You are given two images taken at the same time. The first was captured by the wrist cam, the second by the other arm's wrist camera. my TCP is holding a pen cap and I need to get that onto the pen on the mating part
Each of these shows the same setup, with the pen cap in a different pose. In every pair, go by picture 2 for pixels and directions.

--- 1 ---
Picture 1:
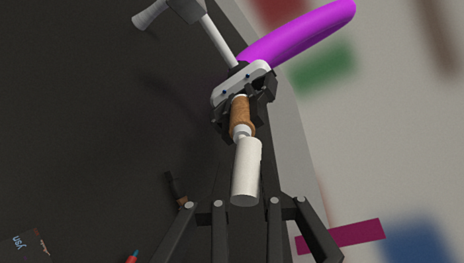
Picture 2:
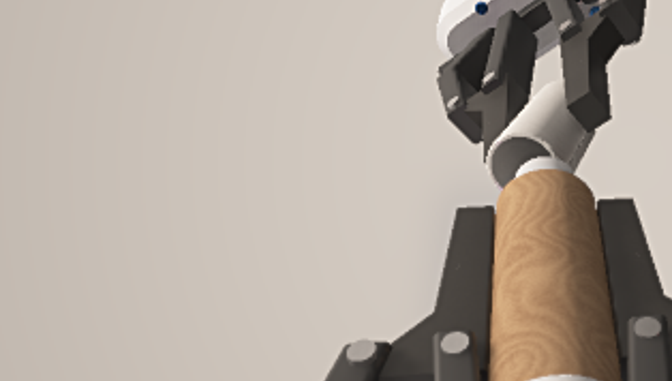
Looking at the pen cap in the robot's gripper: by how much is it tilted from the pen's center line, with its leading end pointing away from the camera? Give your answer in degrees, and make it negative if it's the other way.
-12
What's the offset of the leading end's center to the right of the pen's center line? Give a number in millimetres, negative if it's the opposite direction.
-5
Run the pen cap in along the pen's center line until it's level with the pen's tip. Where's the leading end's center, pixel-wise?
(523, 175)

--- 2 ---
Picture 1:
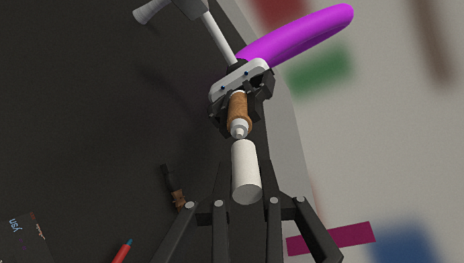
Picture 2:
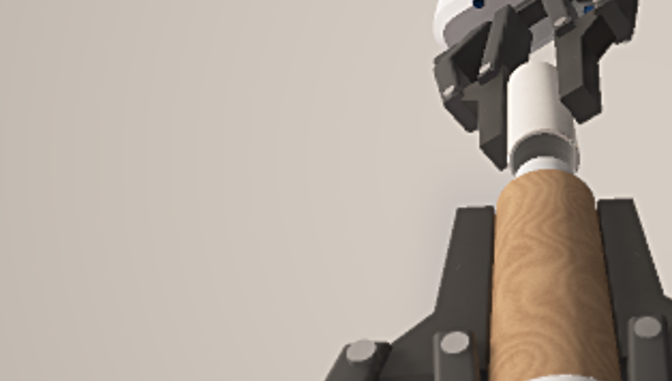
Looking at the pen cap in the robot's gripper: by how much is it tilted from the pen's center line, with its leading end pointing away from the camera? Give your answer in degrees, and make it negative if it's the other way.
-4
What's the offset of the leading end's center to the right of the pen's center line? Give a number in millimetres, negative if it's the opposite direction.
0
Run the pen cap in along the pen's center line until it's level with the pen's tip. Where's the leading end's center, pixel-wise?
(545, 185)

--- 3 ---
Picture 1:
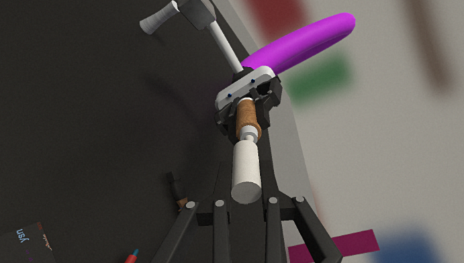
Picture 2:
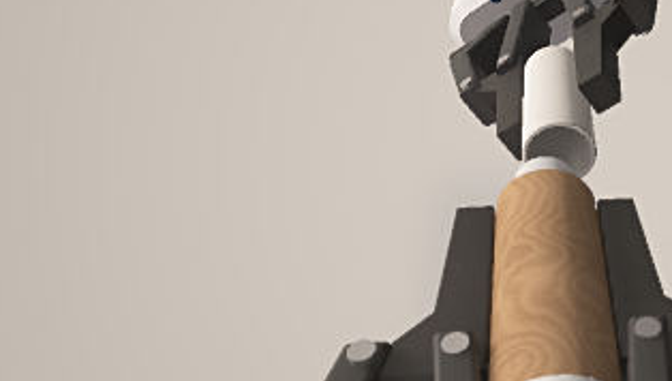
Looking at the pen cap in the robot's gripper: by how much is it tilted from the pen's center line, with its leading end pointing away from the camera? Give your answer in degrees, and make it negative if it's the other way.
-2
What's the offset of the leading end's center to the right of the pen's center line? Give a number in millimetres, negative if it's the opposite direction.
4
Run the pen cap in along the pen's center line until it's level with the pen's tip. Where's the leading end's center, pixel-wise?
(560, 167)

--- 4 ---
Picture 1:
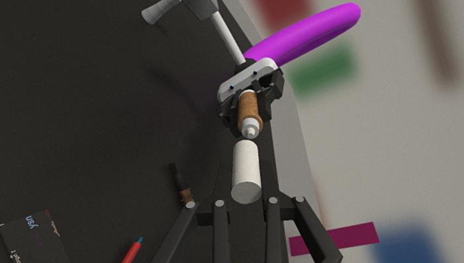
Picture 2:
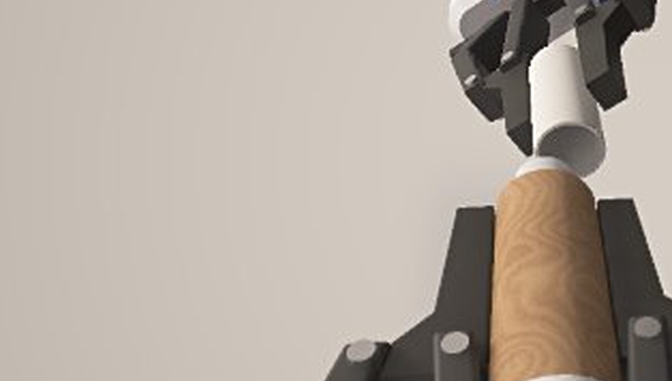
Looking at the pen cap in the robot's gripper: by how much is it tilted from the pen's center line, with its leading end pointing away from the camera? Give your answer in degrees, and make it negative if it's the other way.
0
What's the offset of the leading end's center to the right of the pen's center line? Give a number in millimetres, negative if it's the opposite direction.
7
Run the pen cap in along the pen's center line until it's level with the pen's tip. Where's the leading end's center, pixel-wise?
(573, 175)

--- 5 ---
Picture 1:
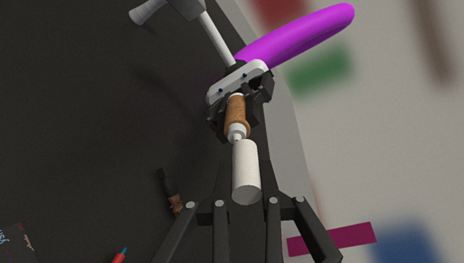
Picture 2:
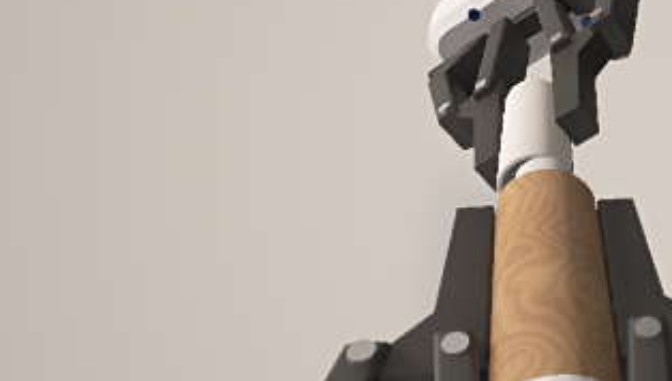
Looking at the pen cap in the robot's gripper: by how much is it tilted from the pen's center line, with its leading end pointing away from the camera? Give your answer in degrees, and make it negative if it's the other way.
-4
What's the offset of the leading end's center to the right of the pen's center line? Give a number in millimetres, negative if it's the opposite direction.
-3
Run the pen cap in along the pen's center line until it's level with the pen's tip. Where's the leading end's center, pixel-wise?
(535, 191)

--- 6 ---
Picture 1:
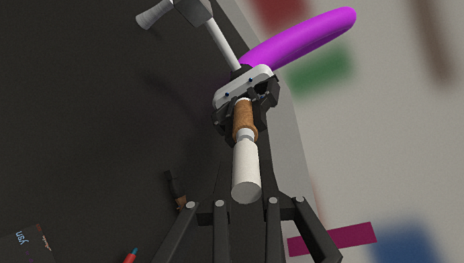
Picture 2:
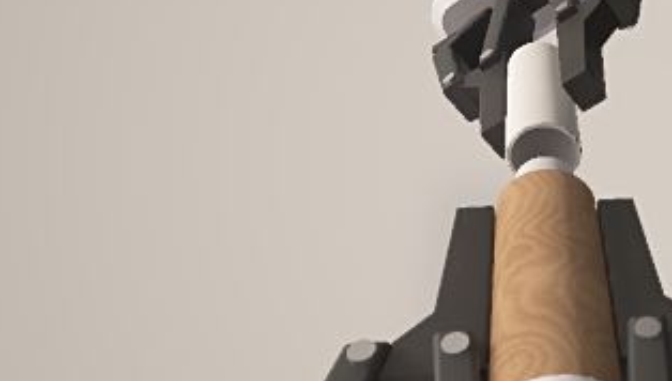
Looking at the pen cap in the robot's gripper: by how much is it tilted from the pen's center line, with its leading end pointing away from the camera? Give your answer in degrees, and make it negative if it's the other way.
0
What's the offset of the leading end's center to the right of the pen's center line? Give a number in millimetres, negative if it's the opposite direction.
0
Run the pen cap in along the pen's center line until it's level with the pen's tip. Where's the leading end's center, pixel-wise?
(544, 165)
